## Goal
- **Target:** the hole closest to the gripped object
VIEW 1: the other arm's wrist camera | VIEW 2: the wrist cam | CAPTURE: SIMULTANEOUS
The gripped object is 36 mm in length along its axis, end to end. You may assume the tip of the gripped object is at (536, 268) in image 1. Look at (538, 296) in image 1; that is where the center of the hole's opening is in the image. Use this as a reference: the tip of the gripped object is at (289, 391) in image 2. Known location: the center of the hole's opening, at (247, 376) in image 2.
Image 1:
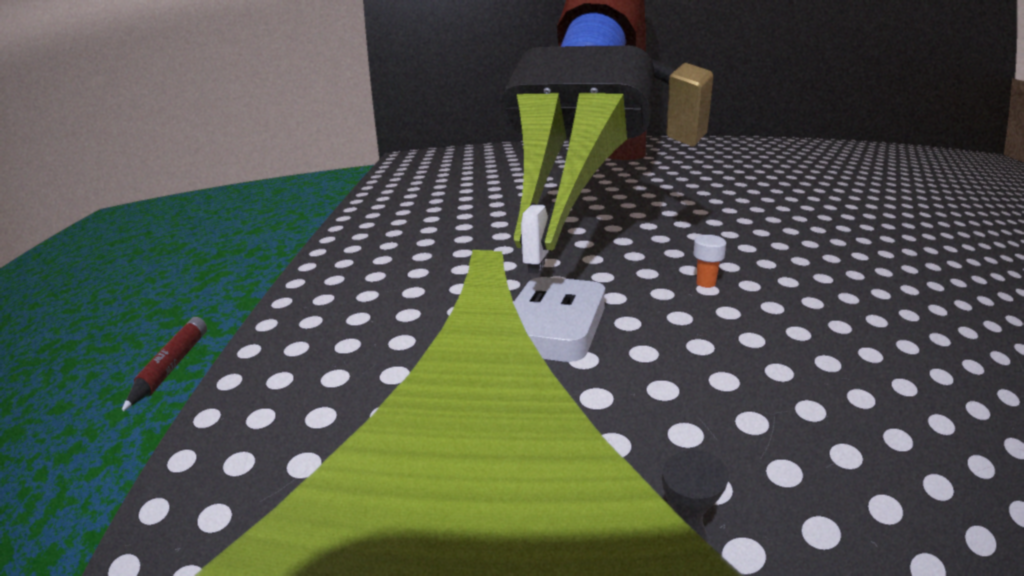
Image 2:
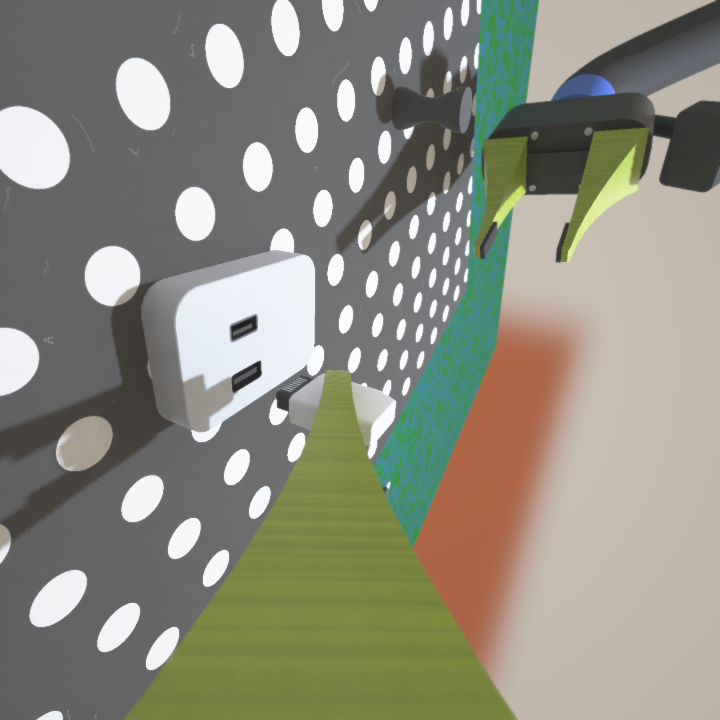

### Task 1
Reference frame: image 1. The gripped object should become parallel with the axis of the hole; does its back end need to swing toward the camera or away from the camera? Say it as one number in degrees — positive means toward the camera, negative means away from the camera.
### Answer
0
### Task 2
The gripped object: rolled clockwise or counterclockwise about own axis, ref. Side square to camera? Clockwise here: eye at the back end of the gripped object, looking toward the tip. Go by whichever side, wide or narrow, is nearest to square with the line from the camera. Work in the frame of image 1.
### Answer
Clockwise
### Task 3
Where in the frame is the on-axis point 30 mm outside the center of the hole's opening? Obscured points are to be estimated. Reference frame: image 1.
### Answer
(536, 249)
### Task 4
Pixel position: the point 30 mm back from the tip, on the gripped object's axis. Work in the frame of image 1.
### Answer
(534, 219)
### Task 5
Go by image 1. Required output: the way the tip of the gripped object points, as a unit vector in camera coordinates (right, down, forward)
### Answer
[0.05, 0.91, 0.42]
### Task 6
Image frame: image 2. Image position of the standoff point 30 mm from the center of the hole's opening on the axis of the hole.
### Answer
(317, 399)
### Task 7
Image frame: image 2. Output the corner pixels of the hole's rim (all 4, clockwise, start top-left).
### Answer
(231, 376), (261, 359), (262, 376), (232, 394)
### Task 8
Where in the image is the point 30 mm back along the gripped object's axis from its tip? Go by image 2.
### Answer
(367, 417)
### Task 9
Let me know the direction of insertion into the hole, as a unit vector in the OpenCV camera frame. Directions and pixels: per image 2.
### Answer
[-0.88, -0.25, 0.40]
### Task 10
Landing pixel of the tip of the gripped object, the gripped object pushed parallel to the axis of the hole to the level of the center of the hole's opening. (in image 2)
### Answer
(247, 376)
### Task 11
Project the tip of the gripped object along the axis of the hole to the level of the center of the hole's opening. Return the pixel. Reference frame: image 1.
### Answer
(537, 296)
